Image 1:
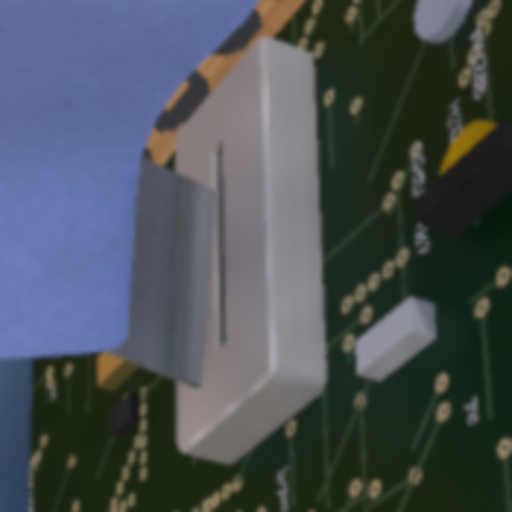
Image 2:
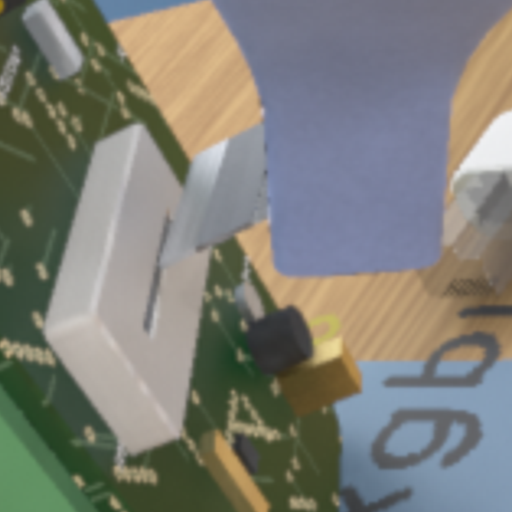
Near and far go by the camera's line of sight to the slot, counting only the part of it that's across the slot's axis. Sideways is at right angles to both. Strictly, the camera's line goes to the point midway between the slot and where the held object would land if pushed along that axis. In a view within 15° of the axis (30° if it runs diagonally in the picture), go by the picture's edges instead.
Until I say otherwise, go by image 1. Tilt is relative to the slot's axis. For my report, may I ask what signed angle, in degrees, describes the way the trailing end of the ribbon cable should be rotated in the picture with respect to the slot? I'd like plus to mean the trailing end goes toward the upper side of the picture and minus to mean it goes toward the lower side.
-6°

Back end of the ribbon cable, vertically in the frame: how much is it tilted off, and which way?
6°, up

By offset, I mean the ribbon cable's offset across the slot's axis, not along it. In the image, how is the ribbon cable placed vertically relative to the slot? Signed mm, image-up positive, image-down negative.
-4 mm

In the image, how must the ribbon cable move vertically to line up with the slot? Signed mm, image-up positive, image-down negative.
+4 mm

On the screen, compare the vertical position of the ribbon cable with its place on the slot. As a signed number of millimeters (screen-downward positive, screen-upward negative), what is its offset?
+4 mm

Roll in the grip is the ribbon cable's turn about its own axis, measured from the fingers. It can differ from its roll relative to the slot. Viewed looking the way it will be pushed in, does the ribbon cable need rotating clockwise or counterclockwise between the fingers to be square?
counterclockwise

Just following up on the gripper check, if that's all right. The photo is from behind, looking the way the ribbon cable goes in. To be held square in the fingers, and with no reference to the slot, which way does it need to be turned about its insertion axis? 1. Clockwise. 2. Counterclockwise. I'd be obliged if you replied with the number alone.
2

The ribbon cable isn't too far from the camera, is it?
No, it isn't.

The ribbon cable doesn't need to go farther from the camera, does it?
Yes, it does.

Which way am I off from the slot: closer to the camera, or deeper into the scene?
Closer to the camera.
